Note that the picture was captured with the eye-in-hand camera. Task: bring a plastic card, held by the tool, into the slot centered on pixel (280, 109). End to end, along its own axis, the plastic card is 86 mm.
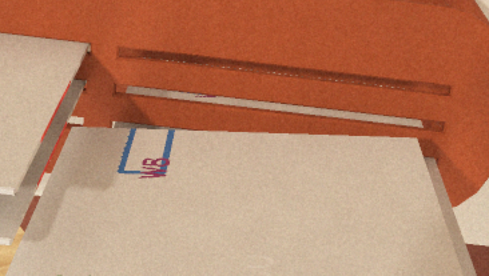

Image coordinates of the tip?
(245, 134)

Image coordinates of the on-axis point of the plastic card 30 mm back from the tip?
(240, 226)

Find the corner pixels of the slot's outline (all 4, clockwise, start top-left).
(119, 85), (441, 123), (439, 133), (118, 95)

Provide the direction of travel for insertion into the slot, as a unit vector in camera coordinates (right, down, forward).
[-0.01, -0.24, 0.97]

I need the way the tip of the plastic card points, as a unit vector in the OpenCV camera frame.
[-0.01, -0.24, 0.97]

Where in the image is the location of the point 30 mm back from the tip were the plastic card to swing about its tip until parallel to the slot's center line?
(240, 226)

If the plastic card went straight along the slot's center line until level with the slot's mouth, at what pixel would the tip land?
(246, 111)

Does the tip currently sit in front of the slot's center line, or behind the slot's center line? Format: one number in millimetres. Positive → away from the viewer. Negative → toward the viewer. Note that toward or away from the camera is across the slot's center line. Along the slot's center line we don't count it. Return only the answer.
+0.4

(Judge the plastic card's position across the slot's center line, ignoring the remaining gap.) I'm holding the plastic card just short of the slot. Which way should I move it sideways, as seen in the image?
Right.

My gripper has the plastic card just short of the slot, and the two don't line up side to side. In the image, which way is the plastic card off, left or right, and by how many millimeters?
Left, 5.7 mm

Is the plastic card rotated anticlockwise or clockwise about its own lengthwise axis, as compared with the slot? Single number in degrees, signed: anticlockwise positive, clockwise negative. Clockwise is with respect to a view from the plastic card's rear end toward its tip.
+5.1

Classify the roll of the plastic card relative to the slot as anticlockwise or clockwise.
anticlockwise

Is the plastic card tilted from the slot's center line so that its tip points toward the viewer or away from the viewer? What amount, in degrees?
0.0°
